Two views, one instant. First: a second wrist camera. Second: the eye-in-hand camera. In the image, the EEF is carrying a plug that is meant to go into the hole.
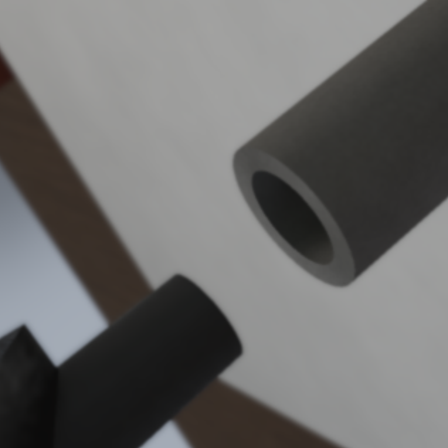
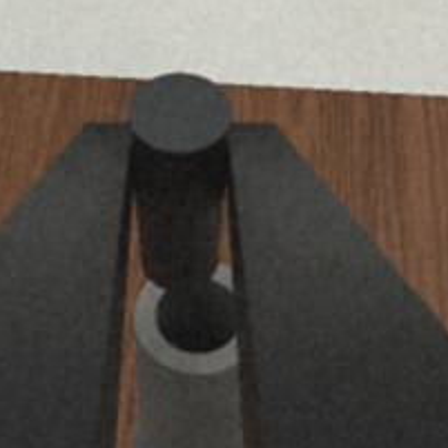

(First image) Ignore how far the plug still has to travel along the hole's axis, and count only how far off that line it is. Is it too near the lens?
No
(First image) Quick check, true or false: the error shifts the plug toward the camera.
False
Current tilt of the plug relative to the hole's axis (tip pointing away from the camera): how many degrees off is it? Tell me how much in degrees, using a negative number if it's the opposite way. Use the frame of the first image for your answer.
0
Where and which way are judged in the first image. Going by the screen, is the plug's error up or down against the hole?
The error is down on the screen.
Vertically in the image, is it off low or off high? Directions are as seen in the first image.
Low
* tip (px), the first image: (207, 315)
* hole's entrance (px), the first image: (291, 218)
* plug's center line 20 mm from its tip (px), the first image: (65, 435)
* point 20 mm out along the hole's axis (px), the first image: (157, 330)
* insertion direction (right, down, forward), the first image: [0.73, -0.58, 0.35]
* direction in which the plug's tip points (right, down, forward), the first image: [0.73, -0.58, 0.35]
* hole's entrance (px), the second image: (198, 315)
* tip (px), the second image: (179, 258)
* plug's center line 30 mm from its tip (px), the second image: (179, 129)
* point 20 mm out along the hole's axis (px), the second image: (199, 241)
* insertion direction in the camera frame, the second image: [0.00, 0.69, 0.72]
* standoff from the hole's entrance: 14.1 mm
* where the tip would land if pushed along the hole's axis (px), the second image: (179, 308)
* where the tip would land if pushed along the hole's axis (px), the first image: (299, 237)
